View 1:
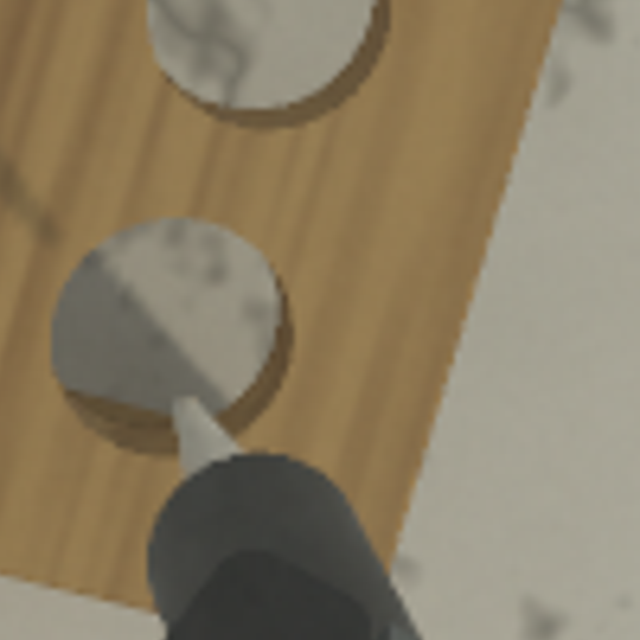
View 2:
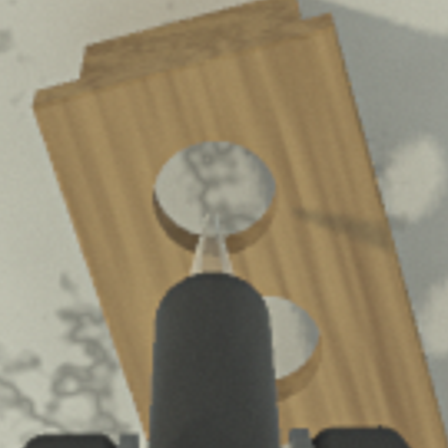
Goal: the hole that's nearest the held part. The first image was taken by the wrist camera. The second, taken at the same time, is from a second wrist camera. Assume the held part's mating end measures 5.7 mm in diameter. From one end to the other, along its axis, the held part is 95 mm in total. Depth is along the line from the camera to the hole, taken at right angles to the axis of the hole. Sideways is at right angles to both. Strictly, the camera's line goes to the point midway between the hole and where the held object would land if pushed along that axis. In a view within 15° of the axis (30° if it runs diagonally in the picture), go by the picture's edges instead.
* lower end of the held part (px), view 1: (186, 407)
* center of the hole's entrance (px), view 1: (172, 338)
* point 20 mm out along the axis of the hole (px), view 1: (224, 440)
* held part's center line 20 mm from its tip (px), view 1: (239, 523)
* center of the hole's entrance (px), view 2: (215, 199)
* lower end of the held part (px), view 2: (211, 217)
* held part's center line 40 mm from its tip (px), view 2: (213, 401)
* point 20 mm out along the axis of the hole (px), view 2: (217, 278)
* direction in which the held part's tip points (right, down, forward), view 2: [-0.09, -0.37, 0.92]
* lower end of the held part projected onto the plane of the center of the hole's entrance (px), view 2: (210, 186)
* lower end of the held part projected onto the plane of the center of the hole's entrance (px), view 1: (166, 365)
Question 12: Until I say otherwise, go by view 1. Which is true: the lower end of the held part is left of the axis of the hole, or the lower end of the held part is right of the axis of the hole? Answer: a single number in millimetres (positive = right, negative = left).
-0.9
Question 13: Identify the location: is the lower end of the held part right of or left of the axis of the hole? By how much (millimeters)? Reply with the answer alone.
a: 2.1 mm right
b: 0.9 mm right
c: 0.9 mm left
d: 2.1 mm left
c
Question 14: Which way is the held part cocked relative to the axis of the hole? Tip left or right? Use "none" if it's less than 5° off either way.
none
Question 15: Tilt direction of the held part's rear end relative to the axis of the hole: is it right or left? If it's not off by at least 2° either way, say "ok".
ok
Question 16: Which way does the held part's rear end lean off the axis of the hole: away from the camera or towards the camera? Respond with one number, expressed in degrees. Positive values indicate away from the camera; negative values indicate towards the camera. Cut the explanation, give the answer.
0
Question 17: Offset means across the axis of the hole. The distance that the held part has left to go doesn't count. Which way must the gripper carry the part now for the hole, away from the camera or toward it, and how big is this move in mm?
Toward the camera, 1.2 mm.
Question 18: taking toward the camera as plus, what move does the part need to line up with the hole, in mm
+1.2 mm
